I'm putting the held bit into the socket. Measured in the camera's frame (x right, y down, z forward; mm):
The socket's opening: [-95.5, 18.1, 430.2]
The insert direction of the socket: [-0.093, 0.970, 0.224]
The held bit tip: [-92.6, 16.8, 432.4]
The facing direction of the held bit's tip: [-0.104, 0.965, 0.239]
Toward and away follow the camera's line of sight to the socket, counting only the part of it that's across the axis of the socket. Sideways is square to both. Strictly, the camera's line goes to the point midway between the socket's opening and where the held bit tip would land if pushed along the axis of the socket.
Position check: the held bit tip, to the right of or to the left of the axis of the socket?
right
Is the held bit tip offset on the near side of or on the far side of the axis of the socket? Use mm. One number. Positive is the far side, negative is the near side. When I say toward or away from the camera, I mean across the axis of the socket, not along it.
1.8
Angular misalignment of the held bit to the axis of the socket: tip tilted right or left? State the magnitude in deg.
0°
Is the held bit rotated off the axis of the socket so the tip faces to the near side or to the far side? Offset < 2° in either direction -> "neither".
neither
